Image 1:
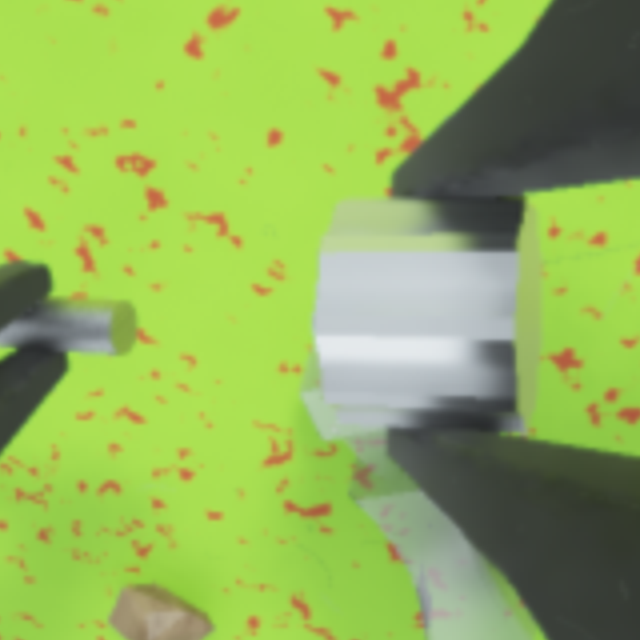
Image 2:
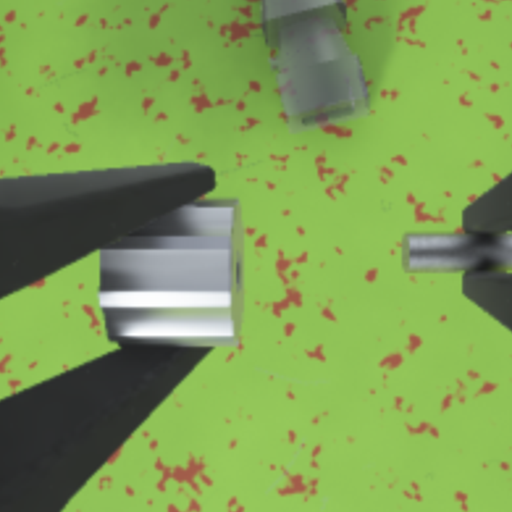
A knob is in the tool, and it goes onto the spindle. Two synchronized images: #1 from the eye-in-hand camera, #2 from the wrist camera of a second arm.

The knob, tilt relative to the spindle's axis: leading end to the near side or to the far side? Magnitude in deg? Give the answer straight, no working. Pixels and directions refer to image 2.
Near side, 6°

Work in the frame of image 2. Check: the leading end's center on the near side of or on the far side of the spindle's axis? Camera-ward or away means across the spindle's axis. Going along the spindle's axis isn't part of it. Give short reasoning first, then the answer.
Image 2: leading end at [238, 272], spindle at [405, 253]
Image 1: leading end at [343, 311], spindle at [124, 327]
Let g be the gap along the axis, d the offset away from image 2's camera, and s the offset downward in image 2
s ≈ 3.0 mm
In image 2 it looks 29.9 mm out along the axis: 0.97 g + 0.22 d = 29.9
In image 1 it looks -3.5 mm across the axis (down is positive): -0.46 d - 0.89 s = -3.5
Solving: g = 30.4 mm, d = 1.8 mm
=> Far side

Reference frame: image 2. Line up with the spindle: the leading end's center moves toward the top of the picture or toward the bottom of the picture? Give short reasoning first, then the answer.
Leading end at [238, 272], spindle at [405, 253]
Gap along the axis ≈ 30.2 mm
Pushed straight on, it lands at [403, 269]
Its miss has a component of 16.4 px toward the bottom of the picture
Scale that way ≈ 5.46 px/mm
Offset = 16.4 / 5.46 = 3.0 mm
=> Up

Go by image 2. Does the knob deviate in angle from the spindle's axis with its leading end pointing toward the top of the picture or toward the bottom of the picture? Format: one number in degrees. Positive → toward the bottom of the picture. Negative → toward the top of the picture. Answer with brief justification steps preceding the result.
Leading end at [238, 272]
20 mm back along its center line: [126, 271]
If it were straight, that would be at [124, 273]
The difference has a component of 1.7 px toward the top of the picture
At about 5.63 px/mm, that's 1.7 / 5.63 = 0.3 mm
Its tail end leans asin(0.3 / 20) = 1° that way, so its leading end points toward the bottom of the picture
=> 1

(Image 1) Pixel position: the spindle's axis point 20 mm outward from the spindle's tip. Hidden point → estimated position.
[263, 336]

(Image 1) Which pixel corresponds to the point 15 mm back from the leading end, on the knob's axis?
[471, 313]

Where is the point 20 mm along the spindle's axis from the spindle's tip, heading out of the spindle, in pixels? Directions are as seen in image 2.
[296, 254]

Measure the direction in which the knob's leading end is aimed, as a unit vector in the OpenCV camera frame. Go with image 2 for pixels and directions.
[1.00, 0.00, 0.02]

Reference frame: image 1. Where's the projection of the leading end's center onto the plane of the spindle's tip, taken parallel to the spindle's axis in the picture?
[126, 301]
